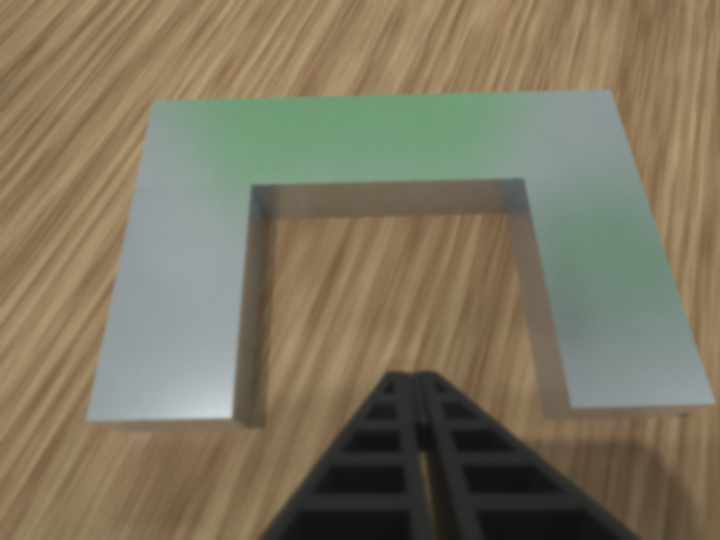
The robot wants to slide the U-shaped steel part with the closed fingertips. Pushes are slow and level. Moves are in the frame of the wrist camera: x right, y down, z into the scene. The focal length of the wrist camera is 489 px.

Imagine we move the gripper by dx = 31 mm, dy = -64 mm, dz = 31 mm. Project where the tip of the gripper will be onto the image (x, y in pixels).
(512, 120)

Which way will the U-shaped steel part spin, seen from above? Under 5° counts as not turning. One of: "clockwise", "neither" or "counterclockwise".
counterclockwise

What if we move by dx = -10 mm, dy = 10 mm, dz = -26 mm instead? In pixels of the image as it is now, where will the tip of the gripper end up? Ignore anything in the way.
(364, 492)

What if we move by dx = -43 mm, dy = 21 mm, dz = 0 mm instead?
(203, 486)

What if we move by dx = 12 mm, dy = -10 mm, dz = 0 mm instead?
(466, 336)

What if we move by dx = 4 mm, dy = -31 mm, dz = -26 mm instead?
(455, 227)

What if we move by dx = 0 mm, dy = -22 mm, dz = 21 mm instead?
(402, 278)
